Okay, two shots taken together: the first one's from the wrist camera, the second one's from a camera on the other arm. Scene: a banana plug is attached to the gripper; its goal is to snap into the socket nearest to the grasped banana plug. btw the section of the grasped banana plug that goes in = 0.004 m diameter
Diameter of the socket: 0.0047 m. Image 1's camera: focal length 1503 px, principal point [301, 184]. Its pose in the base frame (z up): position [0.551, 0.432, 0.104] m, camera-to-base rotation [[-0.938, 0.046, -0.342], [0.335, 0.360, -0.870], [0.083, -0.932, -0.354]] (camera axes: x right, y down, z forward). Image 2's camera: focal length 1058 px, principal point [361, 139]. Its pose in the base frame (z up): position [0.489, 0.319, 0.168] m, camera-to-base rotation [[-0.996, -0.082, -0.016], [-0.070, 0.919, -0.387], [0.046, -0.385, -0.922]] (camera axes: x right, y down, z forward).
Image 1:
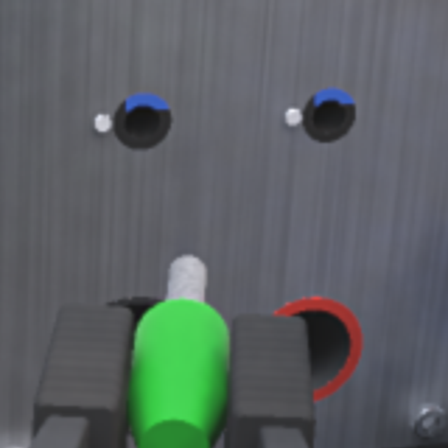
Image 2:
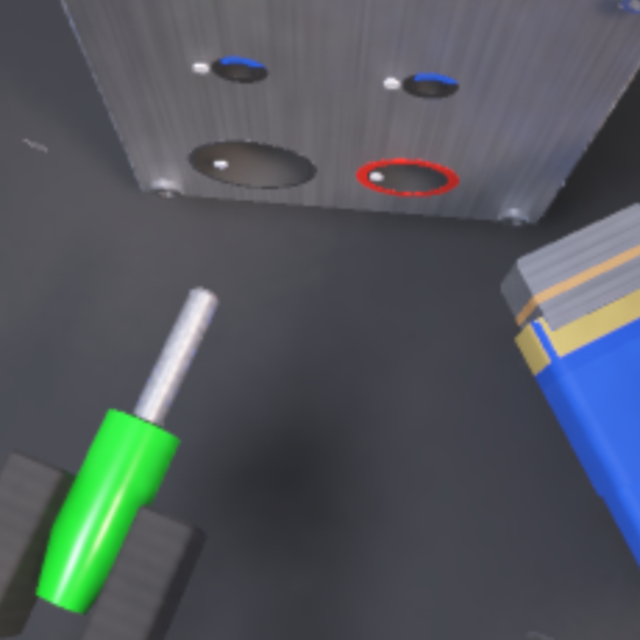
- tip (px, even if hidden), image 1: [187, 270]
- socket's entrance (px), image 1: [142, 121]
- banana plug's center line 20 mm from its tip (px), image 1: [181, 350]
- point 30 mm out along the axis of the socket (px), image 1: [209, 210]
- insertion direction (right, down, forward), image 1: [-0.34, -0.36, 0.87]
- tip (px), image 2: [206, 292]
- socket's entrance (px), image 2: [239, 70]
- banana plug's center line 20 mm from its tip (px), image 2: [137, 441]
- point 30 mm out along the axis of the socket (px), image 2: [211, 291]
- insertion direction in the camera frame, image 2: [0.07, -0.92, 0.39]
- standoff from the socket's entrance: 28.3 mm
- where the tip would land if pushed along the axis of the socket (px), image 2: [232, 94]
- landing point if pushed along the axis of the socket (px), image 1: [128, 179]
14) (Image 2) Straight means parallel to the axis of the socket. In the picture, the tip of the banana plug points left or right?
right
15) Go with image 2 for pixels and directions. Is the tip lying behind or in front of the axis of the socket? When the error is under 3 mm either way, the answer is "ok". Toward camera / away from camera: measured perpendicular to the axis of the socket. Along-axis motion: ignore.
behind
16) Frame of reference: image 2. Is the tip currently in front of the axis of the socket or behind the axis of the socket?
behind
